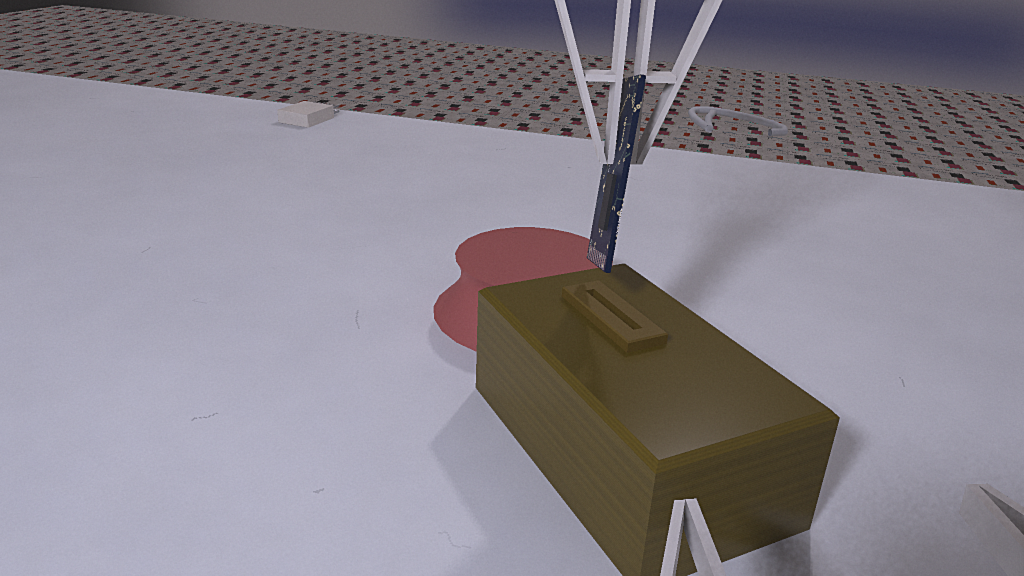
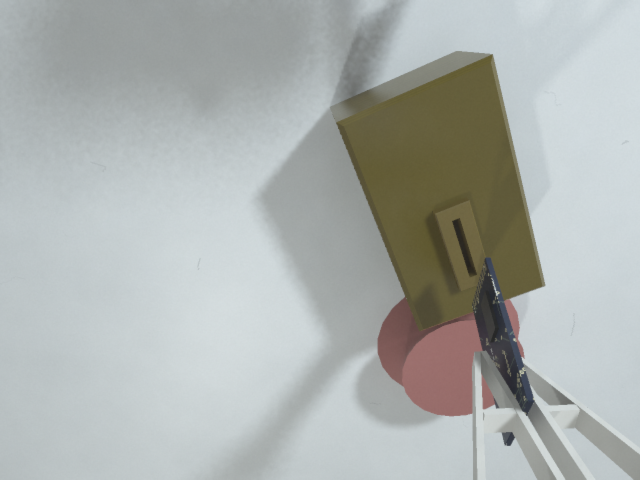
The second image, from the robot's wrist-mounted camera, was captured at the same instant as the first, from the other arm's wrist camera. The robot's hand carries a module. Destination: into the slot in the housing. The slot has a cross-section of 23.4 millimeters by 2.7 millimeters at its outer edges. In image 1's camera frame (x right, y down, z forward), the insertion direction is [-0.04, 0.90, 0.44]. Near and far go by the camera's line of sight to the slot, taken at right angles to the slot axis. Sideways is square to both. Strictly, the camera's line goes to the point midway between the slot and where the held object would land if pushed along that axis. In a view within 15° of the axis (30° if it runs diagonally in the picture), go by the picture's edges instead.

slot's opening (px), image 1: (612, 308)
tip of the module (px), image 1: (597, 265)
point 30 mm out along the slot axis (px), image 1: (624, 199)
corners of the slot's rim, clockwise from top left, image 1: (585, 290), (593, 288), (642, 327), (633, 329)
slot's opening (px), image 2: (464, 248)
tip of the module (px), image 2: (480, 282)
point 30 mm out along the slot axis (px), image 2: (502, 296)
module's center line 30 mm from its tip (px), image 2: (501, 359)
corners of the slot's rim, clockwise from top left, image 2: (451, 220), (459, 217), (477, 274), (469, 277)
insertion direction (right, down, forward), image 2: [-0.04, -0.42, 0.91]
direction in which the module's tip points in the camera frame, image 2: [0.09, -0.64, 0.76]
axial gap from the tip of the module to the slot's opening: 0.0085 m
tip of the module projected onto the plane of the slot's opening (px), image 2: (471, 269)
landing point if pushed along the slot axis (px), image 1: (595, 294)
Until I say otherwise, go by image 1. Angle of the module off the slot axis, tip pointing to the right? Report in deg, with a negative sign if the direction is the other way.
-4
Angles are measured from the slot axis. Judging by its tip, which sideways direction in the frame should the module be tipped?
Right
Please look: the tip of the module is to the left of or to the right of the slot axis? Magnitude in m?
left, 0.0050 m
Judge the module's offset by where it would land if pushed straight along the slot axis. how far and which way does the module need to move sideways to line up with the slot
5.0 mm right
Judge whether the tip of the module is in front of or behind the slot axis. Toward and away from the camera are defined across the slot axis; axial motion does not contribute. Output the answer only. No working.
behind
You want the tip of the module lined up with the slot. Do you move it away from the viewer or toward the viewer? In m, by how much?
toward, 0.0073 m
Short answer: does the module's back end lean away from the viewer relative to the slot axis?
yes
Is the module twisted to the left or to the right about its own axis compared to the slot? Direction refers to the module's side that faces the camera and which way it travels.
left
